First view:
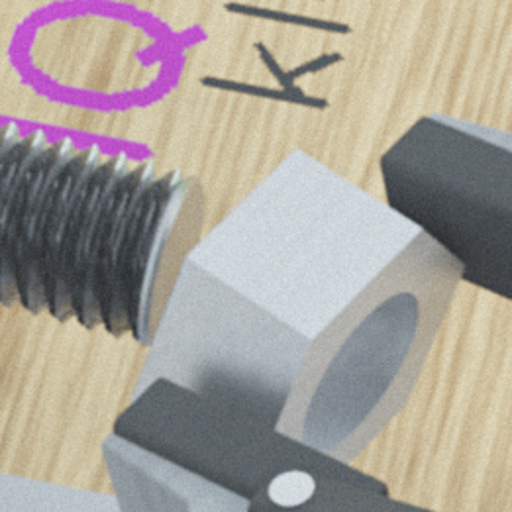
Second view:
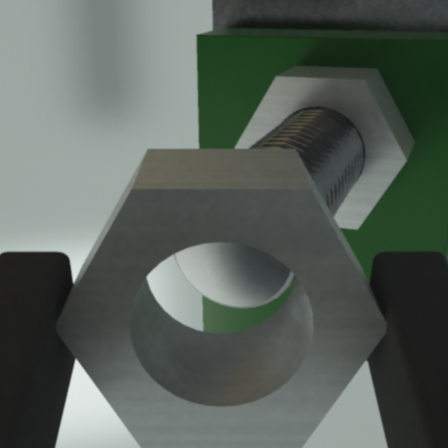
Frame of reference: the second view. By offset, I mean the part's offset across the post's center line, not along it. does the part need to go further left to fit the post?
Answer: yes
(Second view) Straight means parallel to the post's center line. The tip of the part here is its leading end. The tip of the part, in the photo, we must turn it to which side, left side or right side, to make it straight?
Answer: right
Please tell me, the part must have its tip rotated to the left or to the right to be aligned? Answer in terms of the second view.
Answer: To the right.
